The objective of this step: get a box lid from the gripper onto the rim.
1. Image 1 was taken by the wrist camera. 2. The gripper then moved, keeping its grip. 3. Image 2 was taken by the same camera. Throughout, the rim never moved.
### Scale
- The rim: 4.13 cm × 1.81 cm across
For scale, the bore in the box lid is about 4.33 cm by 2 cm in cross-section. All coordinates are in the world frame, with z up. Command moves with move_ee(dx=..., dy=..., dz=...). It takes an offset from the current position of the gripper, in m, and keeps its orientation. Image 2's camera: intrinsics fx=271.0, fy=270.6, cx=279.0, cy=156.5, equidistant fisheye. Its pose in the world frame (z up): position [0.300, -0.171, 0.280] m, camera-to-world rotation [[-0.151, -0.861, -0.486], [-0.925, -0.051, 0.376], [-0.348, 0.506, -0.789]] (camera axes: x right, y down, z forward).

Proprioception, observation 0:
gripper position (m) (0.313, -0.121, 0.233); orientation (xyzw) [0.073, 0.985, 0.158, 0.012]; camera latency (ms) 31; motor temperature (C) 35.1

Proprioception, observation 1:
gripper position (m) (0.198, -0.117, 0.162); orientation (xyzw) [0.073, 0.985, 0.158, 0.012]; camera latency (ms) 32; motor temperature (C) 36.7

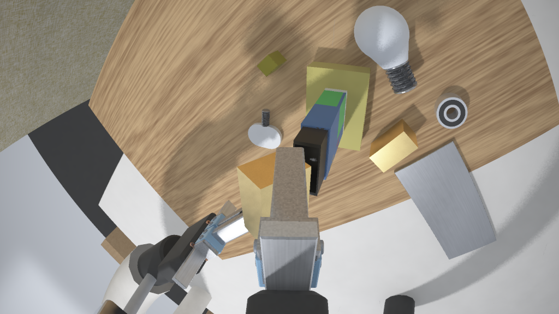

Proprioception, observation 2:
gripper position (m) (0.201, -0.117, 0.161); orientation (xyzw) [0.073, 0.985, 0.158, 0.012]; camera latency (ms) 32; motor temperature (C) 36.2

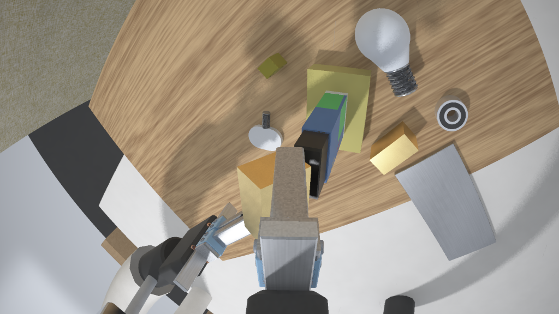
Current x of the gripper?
0.201 m
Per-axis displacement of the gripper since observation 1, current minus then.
(0.003, 0.000, -0.001)
